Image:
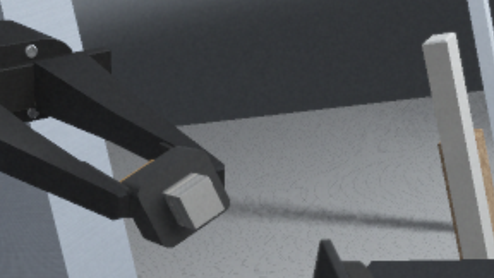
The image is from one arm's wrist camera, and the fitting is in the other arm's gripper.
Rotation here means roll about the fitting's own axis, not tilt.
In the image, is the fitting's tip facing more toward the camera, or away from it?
toward
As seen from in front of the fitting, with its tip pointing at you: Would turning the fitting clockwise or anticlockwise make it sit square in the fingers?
clockwise
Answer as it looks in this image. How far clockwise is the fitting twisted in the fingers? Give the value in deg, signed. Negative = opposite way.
-20
